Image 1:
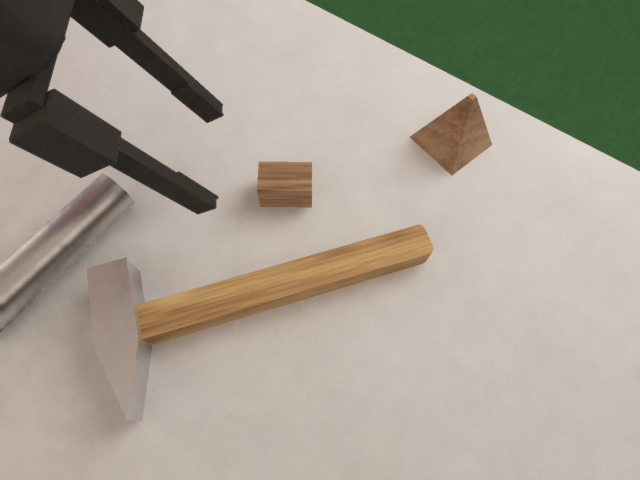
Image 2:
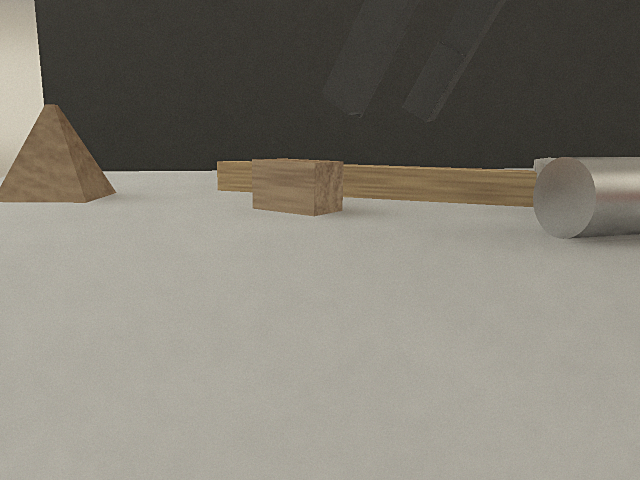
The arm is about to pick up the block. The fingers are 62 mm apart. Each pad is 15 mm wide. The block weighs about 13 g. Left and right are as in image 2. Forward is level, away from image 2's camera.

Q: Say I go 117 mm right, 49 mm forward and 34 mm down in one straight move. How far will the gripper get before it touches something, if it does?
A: About 73 mm
